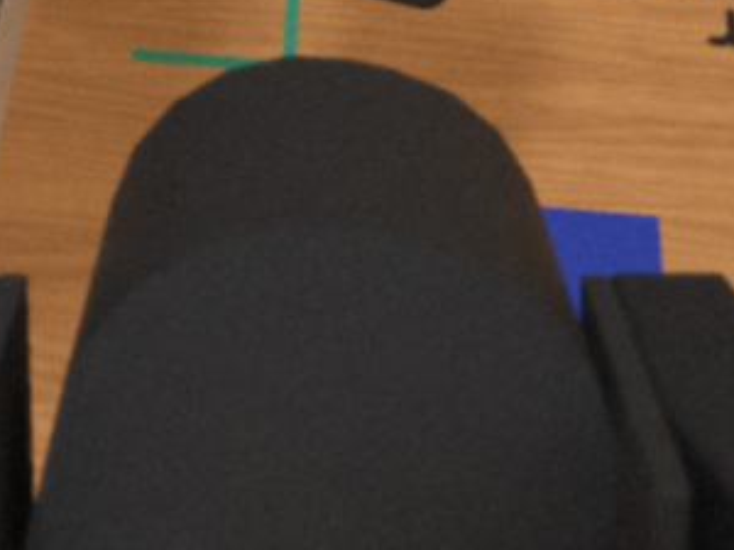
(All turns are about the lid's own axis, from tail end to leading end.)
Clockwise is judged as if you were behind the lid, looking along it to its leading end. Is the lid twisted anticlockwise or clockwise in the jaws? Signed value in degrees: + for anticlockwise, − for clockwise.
-14
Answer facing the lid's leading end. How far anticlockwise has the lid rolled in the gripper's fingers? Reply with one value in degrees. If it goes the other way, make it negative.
14
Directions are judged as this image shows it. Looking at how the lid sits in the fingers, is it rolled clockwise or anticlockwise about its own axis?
Clockwise
